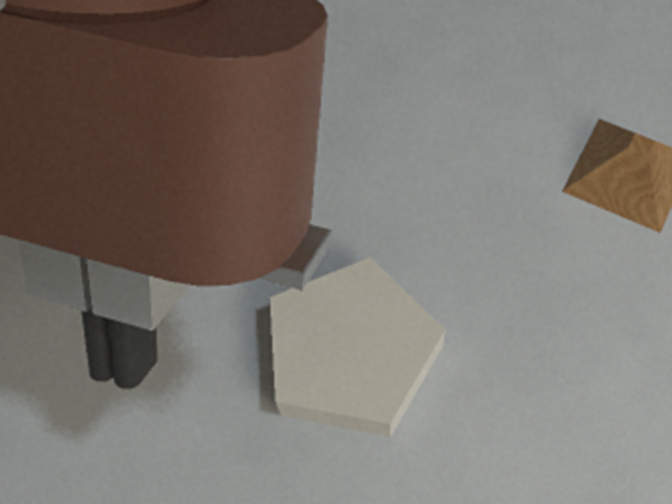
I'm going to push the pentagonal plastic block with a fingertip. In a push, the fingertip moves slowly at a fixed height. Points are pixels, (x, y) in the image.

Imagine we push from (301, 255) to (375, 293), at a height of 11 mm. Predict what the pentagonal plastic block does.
It slides, and turns clockwise by about 30° (seen from above).
